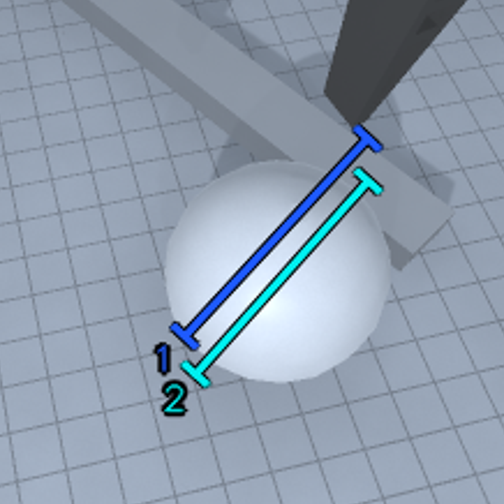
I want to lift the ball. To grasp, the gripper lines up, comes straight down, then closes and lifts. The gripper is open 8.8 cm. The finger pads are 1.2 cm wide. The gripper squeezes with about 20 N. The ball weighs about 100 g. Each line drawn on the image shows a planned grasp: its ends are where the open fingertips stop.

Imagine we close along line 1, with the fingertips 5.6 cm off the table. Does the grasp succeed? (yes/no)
no
